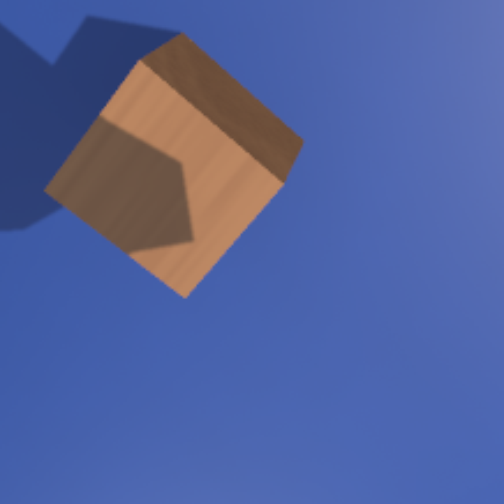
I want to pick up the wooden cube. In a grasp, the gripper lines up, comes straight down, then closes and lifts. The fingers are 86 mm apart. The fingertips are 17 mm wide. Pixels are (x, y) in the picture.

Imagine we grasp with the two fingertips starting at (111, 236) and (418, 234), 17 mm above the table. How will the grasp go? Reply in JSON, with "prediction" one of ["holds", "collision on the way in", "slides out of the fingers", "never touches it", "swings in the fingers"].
{"prediction": "slides out of the fingers"}
